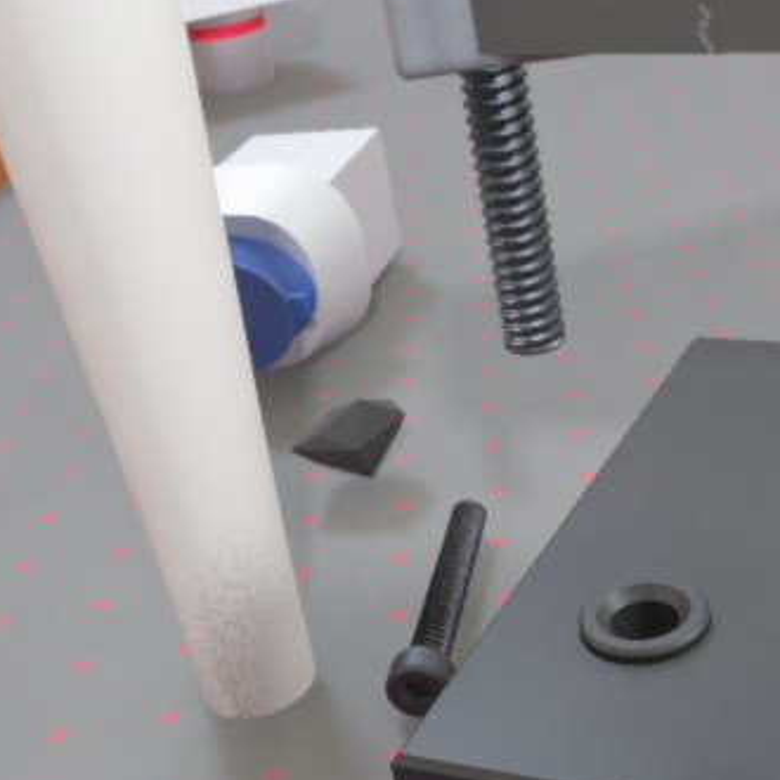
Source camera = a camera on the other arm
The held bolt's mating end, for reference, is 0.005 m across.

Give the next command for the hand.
Shift the held bolt 5.6 mm right and 1.7 mm farther from the camera. Then slide it straight in.
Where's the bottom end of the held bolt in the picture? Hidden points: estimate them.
(535, 342)
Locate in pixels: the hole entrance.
(643, 611)
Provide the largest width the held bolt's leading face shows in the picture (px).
62 px
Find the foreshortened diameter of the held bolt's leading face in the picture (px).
26 px
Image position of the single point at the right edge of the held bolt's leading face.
(566, 338)
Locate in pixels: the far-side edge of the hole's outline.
(639, 590)
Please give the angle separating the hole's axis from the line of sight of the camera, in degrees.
54°
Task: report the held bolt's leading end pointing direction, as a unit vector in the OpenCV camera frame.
[0.12, 0.88, 0.46]
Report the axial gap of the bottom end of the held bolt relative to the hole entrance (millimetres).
27.5 mm
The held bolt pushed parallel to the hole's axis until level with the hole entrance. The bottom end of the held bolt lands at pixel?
(581, 632)
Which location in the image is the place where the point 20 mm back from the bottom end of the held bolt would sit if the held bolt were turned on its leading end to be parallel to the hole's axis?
(495, 88)
